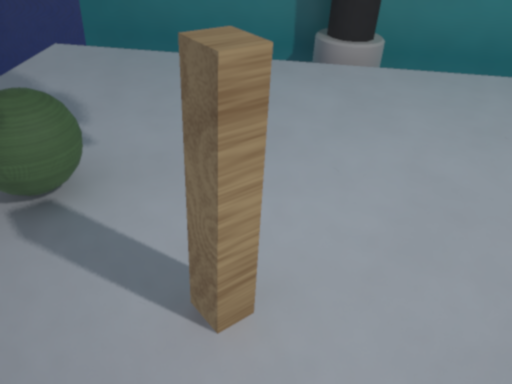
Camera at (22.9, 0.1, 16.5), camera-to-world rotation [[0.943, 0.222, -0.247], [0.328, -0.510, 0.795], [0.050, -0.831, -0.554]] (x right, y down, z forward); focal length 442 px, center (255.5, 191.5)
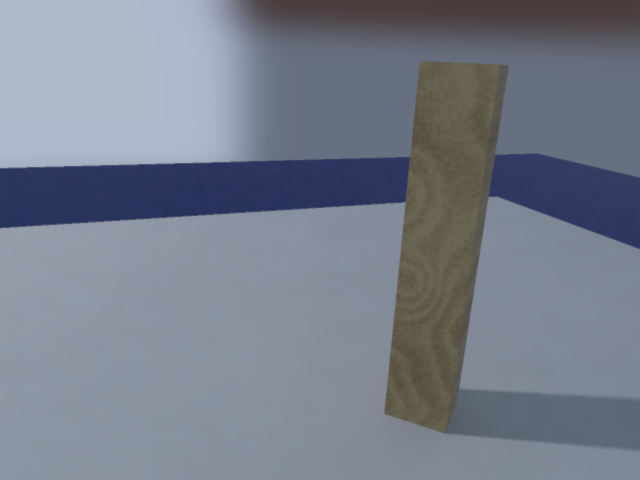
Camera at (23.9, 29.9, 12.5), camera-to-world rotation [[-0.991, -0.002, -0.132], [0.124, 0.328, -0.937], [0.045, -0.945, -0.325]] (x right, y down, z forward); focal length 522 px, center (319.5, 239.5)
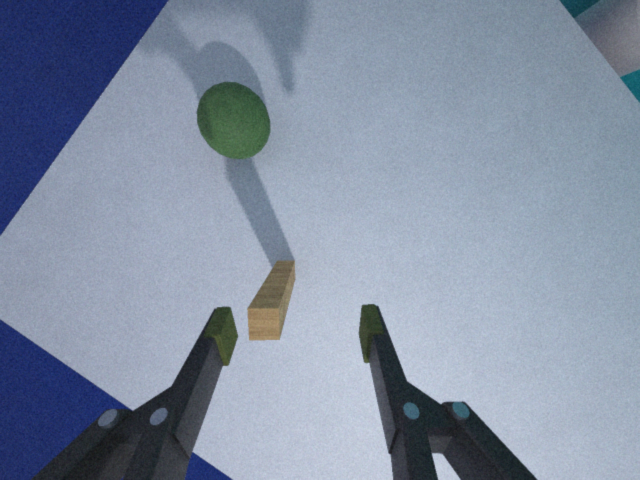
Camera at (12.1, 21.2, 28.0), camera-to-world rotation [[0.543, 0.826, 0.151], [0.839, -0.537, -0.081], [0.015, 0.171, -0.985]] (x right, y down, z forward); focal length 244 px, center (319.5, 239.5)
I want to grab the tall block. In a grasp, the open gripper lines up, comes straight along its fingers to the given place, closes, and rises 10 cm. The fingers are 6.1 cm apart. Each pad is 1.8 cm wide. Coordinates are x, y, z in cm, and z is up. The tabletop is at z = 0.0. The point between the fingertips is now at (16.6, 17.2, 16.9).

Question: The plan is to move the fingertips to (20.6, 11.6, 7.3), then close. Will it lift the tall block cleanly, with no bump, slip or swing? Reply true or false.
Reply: false
